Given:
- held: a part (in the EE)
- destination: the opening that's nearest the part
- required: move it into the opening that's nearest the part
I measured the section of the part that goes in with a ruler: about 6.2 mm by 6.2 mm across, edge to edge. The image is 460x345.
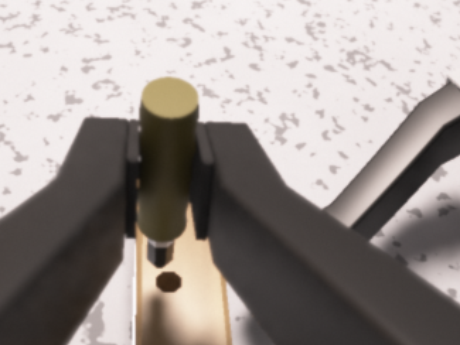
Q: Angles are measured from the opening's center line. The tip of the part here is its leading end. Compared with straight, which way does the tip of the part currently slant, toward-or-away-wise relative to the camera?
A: Away from the camera
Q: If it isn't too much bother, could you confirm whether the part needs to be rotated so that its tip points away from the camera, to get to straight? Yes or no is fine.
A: No
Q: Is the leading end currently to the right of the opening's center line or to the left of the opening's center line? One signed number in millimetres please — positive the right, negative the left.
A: -2.7
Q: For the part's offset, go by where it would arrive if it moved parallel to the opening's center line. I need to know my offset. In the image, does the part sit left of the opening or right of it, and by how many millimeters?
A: Left of it, 2.7 mm
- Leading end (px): [159, 263]
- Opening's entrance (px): [168, 281]
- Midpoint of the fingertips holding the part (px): [164, 156]
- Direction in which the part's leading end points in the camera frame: [-0.07, 0.75, 0.66]
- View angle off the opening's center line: 34°
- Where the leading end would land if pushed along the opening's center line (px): [157, 282]
